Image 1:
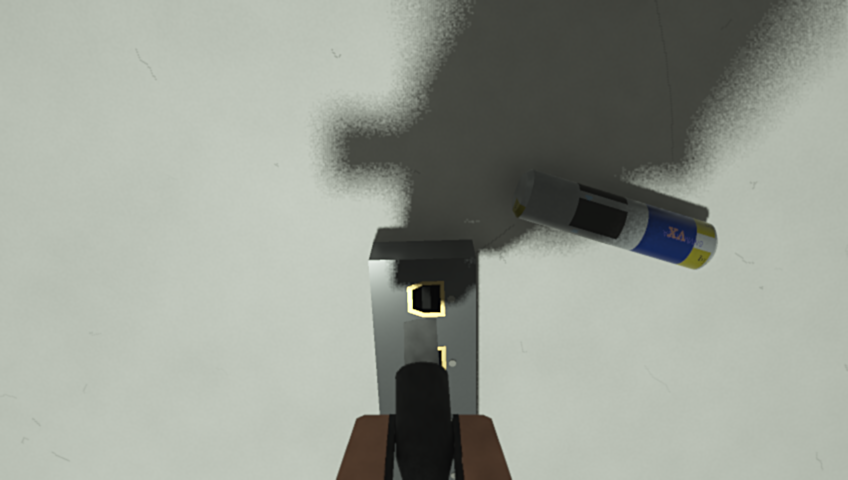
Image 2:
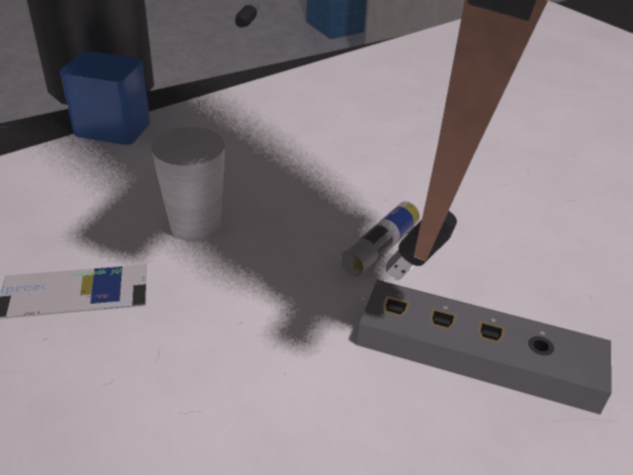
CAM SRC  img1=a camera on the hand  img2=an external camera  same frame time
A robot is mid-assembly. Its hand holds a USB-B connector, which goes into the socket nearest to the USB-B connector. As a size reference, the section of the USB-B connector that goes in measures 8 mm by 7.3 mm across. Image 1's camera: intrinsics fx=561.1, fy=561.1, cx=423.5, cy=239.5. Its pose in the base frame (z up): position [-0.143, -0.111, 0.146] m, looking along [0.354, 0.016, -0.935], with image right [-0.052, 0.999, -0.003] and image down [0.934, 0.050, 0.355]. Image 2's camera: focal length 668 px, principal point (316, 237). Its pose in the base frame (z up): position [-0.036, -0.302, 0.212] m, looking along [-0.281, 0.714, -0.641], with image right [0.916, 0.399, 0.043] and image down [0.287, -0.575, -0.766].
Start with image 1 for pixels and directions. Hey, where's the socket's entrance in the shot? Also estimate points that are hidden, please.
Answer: (426, 299)
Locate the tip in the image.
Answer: (419, 328)
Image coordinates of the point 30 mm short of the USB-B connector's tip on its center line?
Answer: (425, 459)
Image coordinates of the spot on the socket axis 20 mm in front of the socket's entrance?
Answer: (426, 338)
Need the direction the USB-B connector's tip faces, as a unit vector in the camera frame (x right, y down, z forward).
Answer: [-0.04, -0.74, 0.68]
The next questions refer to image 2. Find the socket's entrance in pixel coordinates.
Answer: (395, 306)
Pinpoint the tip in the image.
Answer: (393, 271)
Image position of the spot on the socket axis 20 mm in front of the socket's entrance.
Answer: (401, 271)
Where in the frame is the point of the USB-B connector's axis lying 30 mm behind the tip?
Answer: (438, 225)
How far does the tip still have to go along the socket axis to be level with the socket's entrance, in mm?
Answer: 20.2 mm
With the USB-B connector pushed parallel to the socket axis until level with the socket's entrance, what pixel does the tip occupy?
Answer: (388, 307)
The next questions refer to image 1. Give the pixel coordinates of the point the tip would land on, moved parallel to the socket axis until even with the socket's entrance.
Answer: (420, 289)
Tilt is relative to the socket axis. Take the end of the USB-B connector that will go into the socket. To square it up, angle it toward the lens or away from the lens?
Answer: Away from the lens
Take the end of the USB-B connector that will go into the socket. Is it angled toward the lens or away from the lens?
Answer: Toward the lens
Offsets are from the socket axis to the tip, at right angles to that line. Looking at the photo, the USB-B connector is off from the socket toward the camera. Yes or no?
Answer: Yes
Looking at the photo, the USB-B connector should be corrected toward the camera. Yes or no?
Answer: No
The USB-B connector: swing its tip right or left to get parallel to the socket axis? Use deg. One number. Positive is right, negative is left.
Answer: +3
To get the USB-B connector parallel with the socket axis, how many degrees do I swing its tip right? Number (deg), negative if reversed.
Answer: +3
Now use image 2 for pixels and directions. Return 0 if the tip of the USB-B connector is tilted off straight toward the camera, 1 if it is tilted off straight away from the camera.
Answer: 1
